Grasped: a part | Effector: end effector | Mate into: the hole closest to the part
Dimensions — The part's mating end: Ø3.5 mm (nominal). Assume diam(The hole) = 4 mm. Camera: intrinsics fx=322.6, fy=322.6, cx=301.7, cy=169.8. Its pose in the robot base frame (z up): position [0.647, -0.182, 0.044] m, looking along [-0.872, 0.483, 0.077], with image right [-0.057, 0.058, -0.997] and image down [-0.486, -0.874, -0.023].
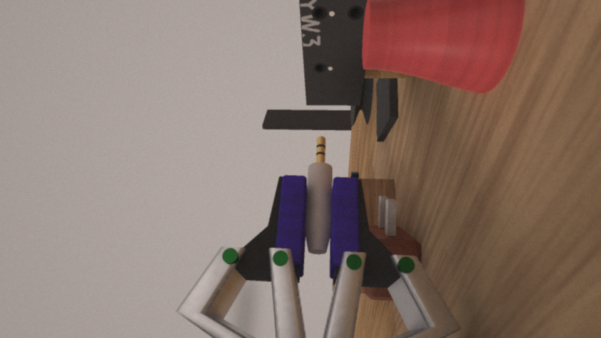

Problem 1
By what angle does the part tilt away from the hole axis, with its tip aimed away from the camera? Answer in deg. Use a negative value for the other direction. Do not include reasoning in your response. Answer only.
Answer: 0
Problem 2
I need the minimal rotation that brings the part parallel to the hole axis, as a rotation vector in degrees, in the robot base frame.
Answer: [0, 0, 0]
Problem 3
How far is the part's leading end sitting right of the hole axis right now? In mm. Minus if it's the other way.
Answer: 1.7
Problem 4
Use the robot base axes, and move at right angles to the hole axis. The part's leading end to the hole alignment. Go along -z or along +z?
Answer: +z
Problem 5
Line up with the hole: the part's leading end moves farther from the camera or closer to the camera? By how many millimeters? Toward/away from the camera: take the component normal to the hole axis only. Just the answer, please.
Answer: 0.2 mm farther
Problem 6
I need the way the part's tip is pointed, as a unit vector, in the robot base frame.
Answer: [0.00, 1.00, 0.00]
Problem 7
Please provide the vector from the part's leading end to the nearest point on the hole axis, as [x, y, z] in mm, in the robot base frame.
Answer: [-0.1, 0.0, 1.7]
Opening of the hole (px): (320, 68)
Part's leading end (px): (321, 137)
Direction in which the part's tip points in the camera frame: [0.06, -0.87, 0.48]
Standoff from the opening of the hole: 39.0 mm
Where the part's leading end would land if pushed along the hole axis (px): (323, 67)
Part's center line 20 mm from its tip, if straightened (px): (319, 182)
